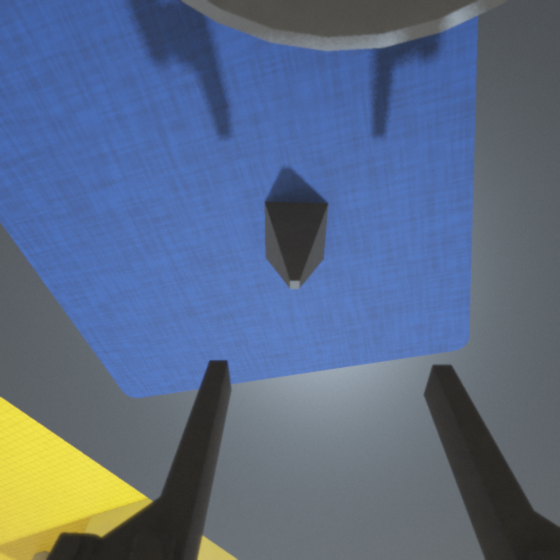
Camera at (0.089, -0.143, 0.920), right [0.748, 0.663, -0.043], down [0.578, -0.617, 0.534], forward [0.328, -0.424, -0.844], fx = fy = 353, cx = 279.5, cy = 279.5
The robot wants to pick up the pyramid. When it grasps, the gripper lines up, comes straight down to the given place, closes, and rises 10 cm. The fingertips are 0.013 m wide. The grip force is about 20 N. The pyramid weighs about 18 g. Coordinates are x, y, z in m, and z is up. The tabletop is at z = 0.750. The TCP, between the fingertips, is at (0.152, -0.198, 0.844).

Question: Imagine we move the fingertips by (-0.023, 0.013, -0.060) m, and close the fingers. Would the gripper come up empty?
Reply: Yes.

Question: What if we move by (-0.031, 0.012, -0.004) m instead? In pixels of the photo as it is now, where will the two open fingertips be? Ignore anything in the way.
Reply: (168, 287) and (390, 289)

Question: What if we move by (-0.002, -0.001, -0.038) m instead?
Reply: (239, 301) and (392, 303)

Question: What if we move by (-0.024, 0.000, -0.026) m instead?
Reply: (187, 285) and (361, 287)

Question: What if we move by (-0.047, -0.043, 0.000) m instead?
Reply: (30, 371) and (218, 376)
